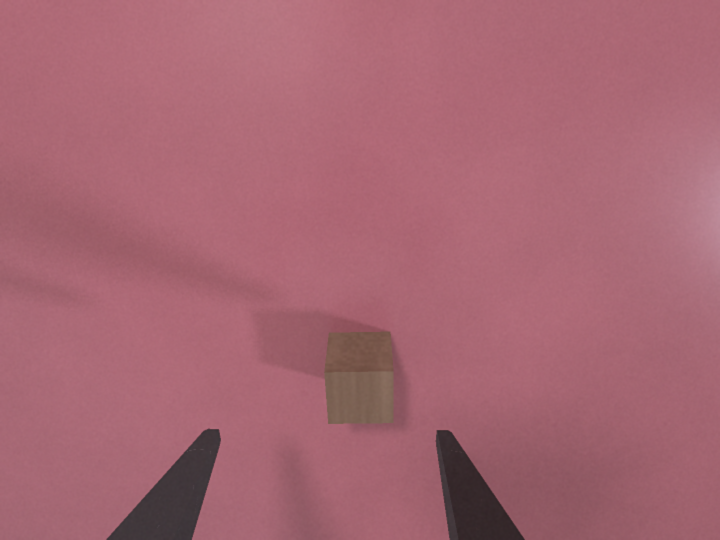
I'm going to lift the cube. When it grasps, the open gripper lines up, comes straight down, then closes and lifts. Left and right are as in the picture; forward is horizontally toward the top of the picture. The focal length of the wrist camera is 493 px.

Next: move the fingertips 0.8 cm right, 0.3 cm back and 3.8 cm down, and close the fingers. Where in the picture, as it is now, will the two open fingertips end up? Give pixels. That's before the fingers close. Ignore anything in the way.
[272, 357] and [443, 357]

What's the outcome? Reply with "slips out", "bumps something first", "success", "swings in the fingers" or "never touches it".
success
